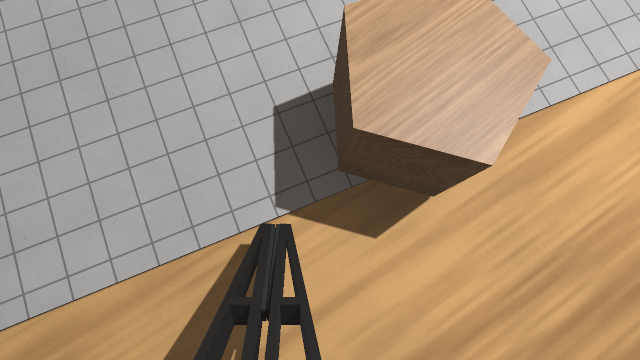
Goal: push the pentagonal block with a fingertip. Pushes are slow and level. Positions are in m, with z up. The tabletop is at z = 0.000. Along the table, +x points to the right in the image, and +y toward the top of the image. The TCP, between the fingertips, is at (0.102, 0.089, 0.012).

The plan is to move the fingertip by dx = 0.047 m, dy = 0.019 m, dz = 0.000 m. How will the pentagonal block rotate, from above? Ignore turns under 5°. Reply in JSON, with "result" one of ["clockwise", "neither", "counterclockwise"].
{"result": "counterclockwise"}

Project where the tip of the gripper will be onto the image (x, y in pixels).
(414, 174)

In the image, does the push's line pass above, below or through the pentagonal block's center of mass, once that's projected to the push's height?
Below it

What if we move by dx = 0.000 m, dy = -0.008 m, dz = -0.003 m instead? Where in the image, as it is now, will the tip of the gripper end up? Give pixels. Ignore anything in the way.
(276, 254)

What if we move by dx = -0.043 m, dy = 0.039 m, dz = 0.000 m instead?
(156, 116)
